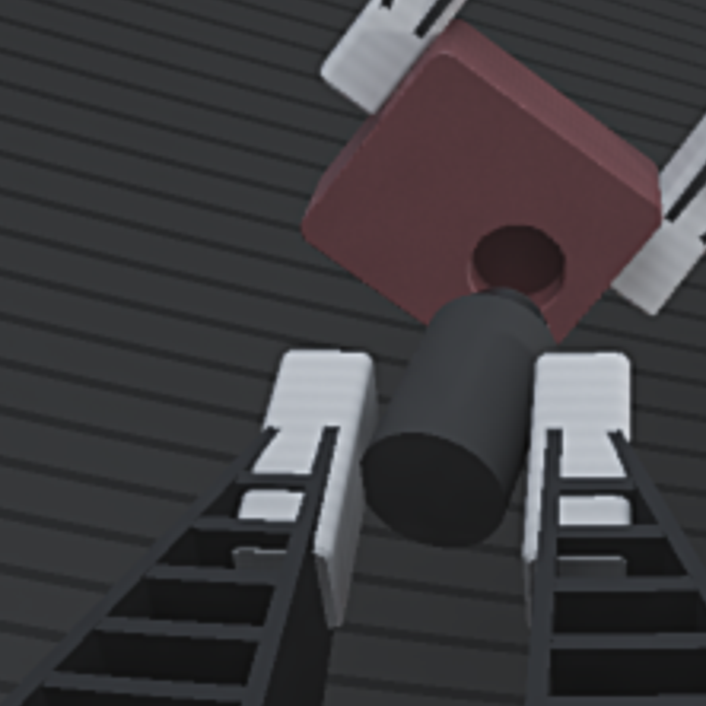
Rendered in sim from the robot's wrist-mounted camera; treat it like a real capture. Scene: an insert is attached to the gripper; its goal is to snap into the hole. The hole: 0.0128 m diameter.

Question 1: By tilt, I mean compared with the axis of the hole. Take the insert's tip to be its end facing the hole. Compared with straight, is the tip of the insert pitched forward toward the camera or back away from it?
The tip is pitched forward toward the camera.
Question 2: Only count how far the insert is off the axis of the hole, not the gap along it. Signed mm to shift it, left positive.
-0.8 mm
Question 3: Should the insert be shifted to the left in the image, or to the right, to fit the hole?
It should be shifted to the right.
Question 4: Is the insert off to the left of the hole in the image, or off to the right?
It's off to the left.
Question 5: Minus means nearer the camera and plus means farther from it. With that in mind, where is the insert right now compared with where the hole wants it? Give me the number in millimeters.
-8.2 mm
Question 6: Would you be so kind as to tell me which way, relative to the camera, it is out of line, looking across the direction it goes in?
Toward the camera
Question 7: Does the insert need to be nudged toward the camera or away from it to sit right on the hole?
Away from it
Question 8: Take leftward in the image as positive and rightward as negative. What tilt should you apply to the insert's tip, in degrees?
11°
